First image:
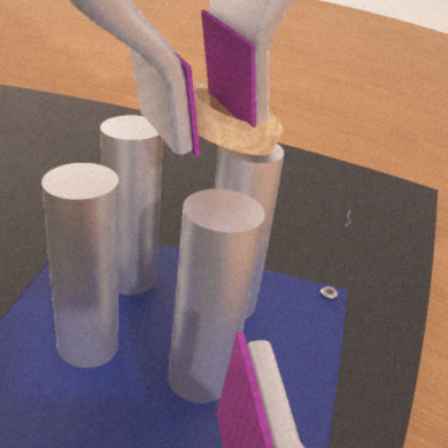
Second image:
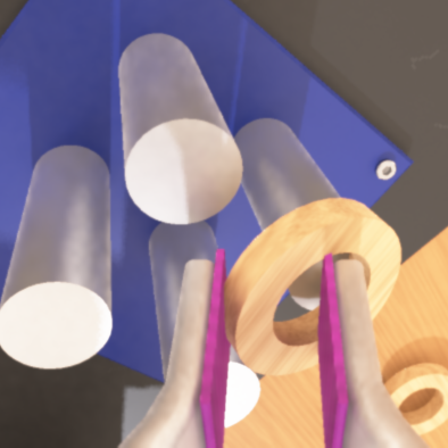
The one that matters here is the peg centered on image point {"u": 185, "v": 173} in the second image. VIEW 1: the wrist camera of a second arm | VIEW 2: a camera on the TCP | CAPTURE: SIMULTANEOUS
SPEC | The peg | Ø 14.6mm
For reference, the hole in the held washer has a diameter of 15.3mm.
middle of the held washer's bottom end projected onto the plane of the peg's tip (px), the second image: (293, 257)
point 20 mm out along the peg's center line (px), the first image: (132, 43)
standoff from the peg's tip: 5 mm

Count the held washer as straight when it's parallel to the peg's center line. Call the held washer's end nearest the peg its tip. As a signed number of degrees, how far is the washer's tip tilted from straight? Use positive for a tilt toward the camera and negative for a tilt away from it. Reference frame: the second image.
+11.9°

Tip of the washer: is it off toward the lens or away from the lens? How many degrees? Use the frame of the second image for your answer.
Toward the lens, 11.9°
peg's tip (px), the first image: (131, 127)
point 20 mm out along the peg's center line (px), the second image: (210, 265)

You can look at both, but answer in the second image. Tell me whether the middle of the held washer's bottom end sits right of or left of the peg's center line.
right
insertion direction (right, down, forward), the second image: [-0.25, -0.44, 0.86]
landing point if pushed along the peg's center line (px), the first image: (217, 144)
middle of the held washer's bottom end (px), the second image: (303, 277)

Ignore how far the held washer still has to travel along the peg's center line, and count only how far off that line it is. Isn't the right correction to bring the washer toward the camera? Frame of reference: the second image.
Yes

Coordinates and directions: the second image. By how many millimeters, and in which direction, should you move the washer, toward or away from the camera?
19 mm toward the camera

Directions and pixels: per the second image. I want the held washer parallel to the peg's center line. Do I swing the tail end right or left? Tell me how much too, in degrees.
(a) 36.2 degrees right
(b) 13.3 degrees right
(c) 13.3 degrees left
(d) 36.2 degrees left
c

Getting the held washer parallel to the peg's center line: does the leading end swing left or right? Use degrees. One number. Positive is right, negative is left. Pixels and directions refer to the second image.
13.3
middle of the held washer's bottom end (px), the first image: (219, 124)

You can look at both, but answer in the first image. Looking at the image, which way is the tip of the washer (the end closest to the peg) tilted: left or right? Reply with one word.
left

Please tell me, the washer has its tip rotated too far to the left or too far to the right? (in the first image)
Too far to the left.
